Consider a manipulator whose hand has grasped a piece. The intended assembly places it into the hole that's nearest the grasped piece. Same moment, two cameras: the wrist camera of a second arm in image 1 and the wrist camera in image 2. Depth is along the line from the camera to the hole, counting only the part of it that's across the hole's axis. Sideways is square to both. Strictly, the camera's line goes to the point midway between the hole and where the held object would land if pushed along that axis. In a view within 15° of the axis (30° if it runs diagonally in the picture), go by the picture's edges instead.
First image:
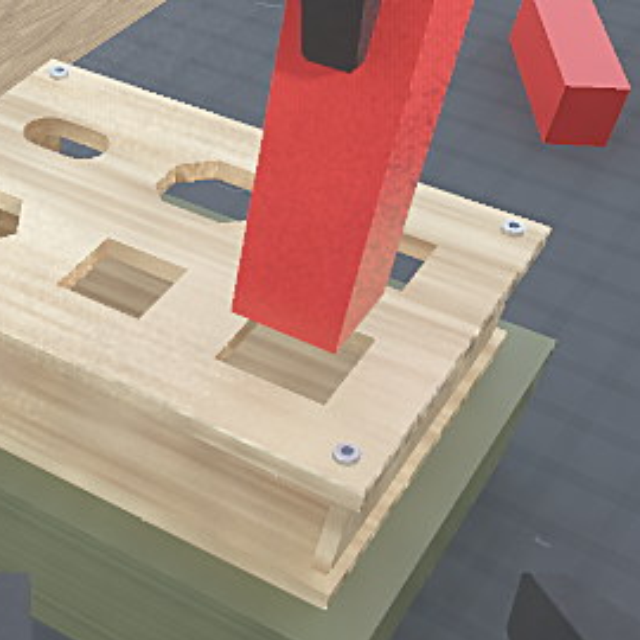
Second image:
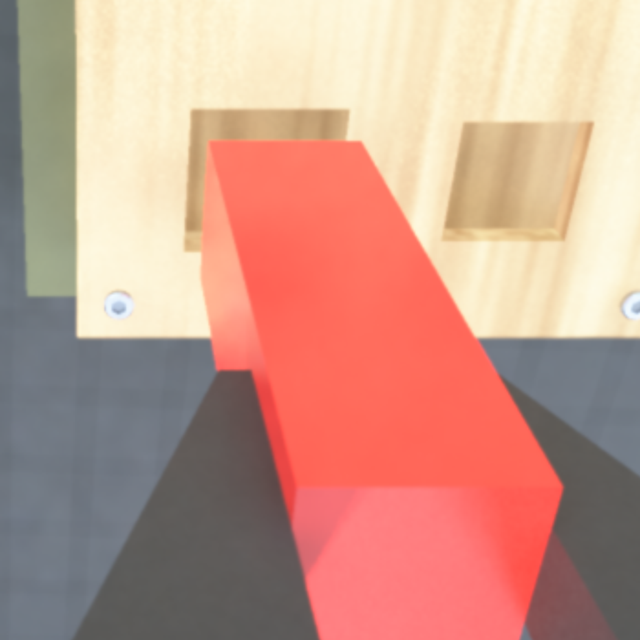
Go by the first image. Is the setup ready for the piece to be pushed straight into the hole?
Yes. It's lined up and straight, so guide it straight in.
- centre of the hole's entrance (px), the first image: (295, 348)
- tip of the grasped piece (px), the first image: (307, 302)
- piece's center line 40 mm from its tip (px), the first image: (369, 47)
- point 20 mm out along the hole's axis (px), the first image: (321, 242)
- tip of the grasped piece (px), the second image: (277, 211)
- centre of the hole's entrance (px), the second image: (263, 183)
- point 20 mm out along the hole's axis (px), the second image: (288, 253)
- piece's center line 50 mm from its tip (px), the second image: (366, 464)
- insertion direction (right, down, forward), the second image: [0.00, -0.54, 0.84]
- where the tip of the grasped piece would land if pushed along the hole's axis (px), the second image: (267, 182)
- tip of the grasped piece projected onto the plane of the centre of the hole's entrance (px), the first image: (296, 346)
